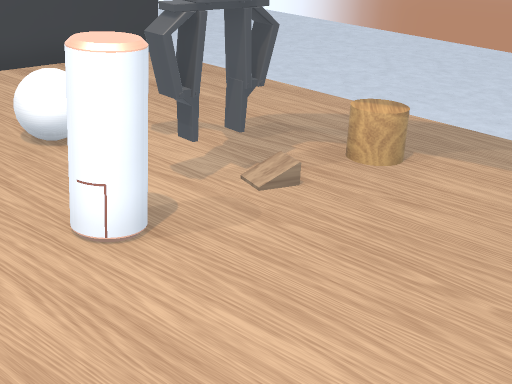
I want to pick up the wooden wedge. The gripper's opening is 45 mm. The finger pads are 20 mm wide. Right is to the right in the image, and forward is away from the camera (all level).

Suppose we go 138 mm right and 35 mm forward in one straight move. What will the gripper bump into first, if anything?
The wooden cylinder
